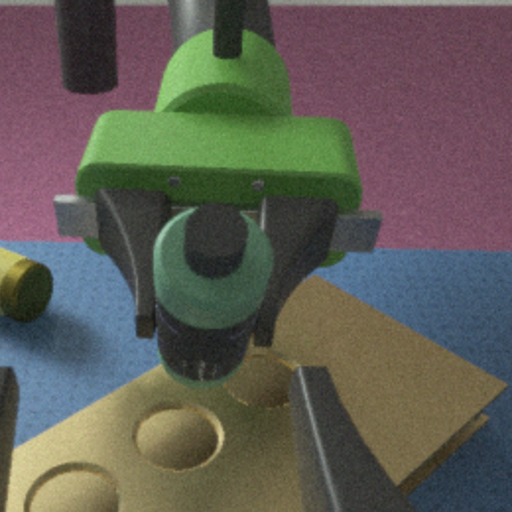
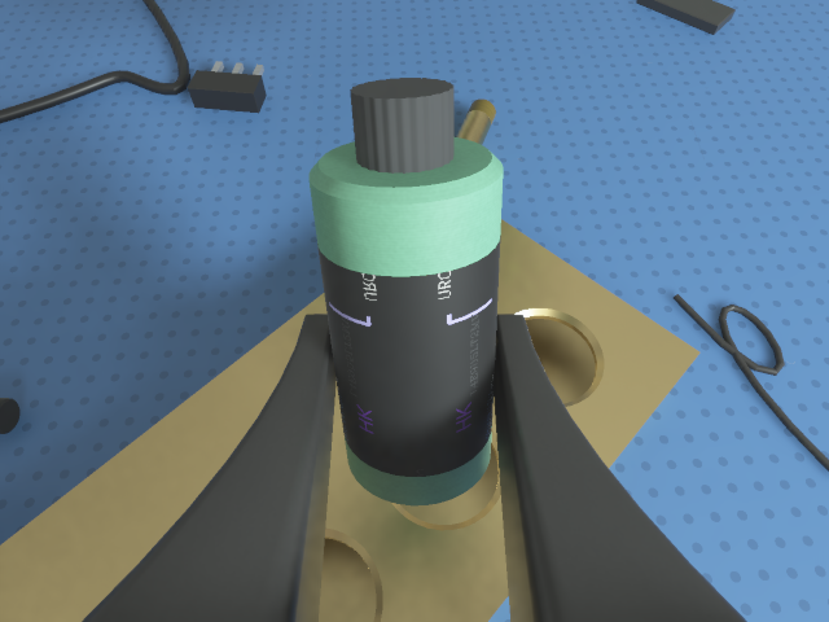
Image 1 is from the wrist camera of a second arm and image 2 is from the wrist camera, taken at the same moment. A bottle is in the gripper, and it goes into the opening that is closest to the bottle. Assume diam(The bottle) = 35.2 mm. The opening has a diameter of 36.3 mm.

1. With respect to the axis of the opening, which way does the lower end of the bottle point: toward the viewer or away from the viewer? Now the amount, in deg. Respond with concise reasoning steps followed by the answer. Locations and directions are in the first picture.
If it were straight, the bottle would be seen about 47° from end-on
It's seen about 22° from end-on
Its upper end leans 47 - 22 = 25° toward the viewer, so its lower end points away from the viewer
So: 25° away
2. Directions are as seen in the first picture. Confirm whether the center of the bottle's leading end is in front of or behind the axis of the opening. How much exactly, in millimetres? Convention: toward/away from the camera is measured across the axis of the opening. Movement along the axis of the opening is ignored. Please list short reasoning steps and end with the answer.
The first picture: lower end at [201, 349], opening at [177, 433]
The second picture: lower end at [419, 453], opening at [442, 464]
Let g be the gap along the axis, d the offset away from the first picture's camera, and s the offset to the right in the first picture
s ≈ 8.5 mm
In the first picture it looks 34.2 mm out along the axis: 0.64 g + 0.77 d - 0.02 s = 34.2
In the second picture it looks 1.7 mm out along the axis: 0.32 g - 0.93 d - 0.19 s = 1.7
Solving: g = 41.0 mm, d = 10.5 mm
So: 10.5 mm behind
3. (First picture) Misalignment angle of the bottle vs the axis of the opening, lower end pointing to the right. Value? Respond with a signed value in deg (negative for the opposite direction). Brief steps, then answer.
Lower end at [201, 349]
50 mm back along its center line: [208, 291]
If it were straight, that would be at [206, 244]
The difference has a component of 2.7 px to the right
At about 2.96 px/mm, that's 2.7 / 2.96 = 0.9 mm
Its upper end leans asin(0.9 / 50) = 1° that way, so its lower end points to the left
So: -1
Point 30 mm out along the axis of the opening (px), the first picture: [178, 386]
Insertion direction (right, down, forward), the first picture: [0.01, 0.72, 0.69]
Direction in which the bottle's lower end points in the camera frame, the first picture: [0.02, 0.36, 0.93]
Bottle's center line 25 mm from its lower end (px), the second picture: [415, 373]
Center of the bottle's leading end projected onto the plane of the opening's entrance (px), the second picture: [417, 499]
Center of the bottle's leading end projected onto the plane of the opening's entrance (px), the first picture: [197, 416]
